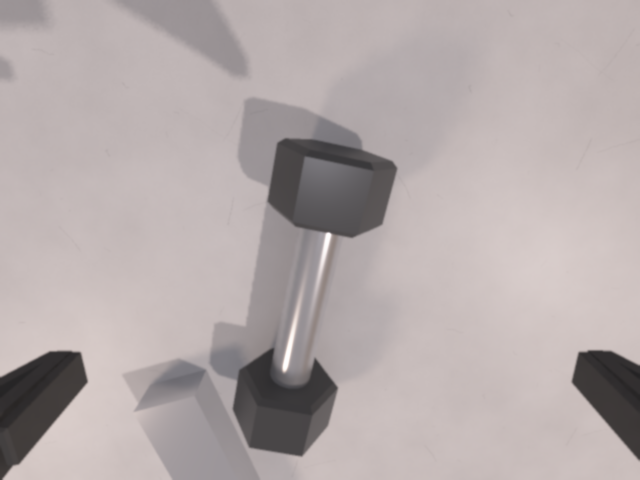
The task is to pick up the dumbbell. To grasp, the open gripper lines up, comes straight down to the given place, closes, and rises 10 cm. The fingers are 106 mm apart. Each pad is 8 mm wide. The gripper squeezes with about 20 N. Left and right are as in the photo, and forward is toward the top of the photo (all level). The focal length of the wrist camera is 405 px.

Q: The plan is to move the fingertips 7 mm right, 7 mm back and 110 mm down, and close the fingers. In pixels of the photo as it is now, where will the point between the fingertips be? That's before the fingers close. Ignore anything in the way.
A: [341, 235]

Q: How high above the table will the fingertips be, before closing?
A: 45 mm

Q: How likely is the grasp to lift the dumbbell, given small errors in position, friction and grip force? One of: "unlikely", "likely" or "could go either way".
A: unlikely

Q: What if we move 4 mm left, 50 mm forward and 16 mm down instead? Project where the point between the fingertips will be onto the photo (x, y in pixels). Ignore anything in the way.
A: [308, 120]

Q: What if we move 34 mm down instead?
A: [326, 294]

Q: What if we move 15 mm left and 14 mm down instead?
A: [266, 331]

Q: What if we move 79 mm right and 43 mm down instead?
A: [576, 283]
